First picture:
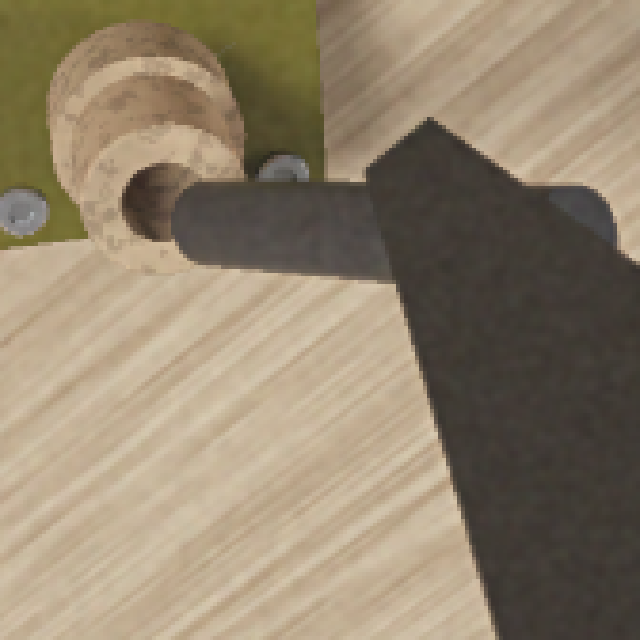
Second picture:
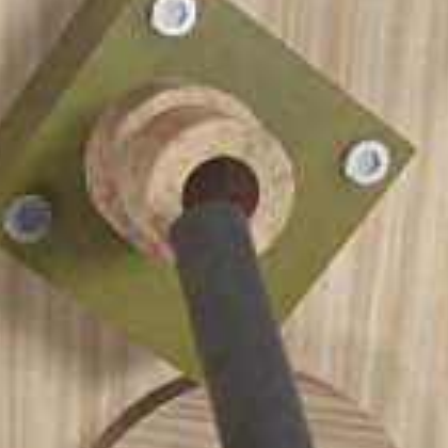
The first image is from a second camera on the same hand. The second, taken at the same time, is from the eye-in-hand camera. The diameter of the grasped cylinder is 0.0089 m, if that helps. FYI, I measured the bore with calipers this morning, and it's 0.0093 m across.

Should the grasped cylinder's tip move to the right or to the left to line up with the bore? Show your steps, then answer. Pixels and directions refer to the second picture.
Tip at [207, 229], bore at [220, 196]
Gap along the axis ≈ 4.8 mm
Pushed straight in, it lands at [196, 221]
Its miss has a component of 22.5 px to the left
Scale that way ≈ 8.51 px/mm
Offset = 22.5 / 8.51 = 2.6 mm
Answer: right
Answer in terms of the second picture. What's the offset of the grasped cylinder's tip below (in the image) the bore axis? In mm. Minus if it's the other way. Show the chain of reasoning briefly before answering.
Tip at [207, 229], bore at [220, 196]
Gap along the axis ≈ 4.8 mm
Pushed straight in, it lands at [196, 221]
Its miss has a component of 24.7 px toward the bottom of the picture
Scale that way ≈ 8.67 px/mm
Offset = 24.7 / 8.67 = 2.8 mm
Answer: 2.8
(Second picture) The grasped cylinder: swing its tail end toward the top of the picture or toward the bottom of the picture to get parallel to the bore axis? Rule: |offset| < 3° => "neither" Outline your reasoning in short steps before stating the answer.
Tip at [207, 229]
20 mm back along its center line: [245, 366]
If it were straight, that would be at [262, 269]
The difference has a component of 105.9 px toward the bottom of the picture
At about 9.58 px/mm, that's 105.9 / 9.58 = 11.1 mm
Its tail end leans asin(11.1 / 20) = 34° that way, so its tip points toward the top of the picture
Answer: up
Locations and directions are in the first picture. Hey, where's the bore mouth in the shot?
[164, 202]
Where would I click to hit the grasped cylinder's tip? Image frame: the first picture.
[208, 222]
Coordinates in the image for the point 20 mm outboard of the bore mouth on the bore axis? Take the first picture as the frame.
[190, 295]
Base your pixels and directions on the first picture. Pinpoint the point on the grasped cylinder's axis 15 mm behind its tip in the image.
[295, 227]
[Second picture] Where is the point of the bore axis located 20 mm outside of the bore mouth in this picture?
[275, 230]
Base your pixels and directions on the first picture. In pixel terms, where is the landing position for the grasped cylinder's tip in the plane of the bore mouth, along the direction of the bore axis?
[202, 202]
